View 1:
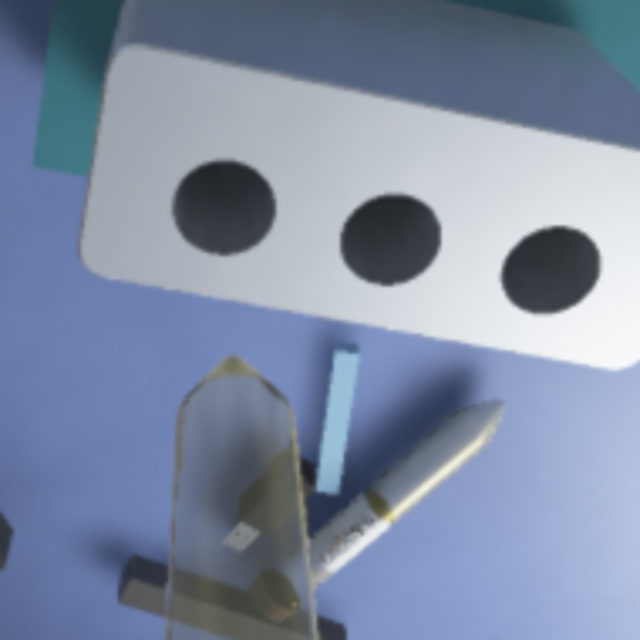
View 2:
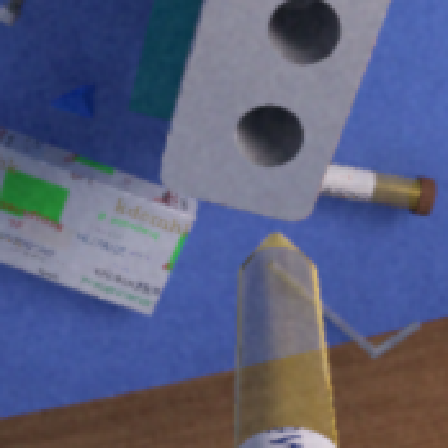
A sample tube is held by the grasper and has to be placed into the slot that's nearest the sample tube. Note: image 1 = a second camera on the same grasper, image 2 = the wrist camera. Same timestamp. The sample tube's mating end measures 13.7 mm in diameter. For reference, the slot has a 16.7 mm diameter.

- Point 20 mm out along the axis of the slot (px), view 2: [270, 176]
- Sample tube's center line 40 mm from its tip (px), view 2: [282, 393]
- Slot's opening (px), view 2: [269, 136]
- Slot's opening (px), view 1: [224, 208]
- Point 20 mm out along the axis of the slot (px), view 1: [225, 266]
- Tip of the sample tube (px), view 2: [275, 240]
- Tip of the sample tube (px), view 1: [233, 366]

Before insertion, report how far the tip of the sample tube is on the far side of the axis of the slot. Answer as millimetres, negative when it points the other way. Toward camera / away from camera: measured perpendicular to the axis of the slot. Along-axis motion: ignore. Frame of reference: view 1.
0
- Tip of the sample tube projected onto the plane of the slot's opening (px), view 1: [229, 210]
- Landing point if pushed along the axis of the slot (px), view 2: [271, 133]
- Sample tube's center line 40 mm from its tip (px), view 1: [240, 597]
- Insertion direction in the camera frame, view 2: [-0.01, -0.52, 0.85]

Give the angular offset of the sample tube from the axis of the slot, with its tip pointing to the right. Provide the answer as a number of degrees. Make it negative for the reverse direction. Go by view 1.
0
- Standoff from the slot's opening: 47 mm
